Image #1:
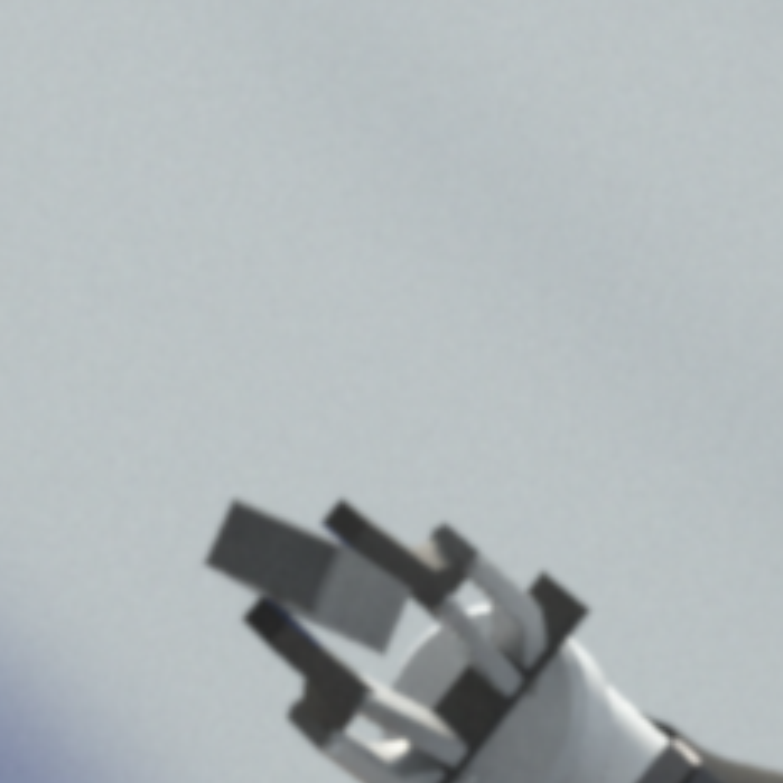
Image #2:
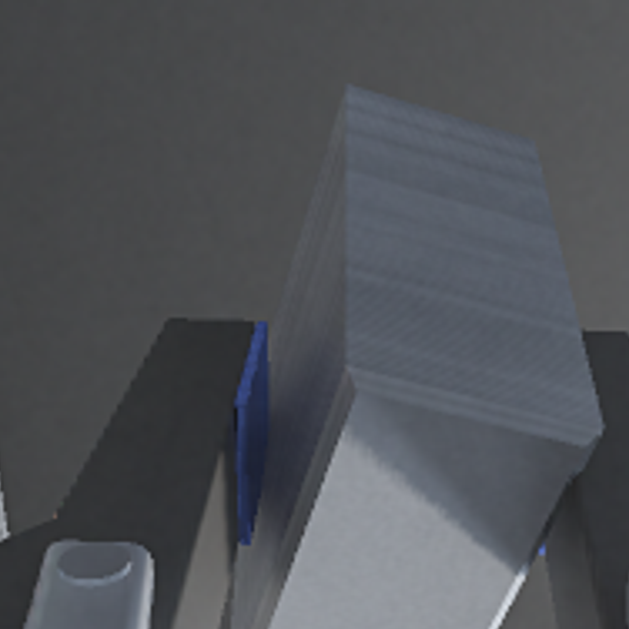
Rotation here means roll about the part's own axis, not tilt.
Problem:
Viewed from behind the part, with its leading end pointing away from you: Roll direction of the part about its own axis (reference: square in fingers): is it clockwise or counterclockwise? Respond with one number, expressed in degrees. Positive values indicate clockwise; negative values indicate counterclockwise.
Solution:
+16.6

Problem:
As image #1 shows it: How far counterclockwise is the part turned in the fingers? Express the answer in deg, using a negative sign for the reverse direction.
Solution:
+16.6
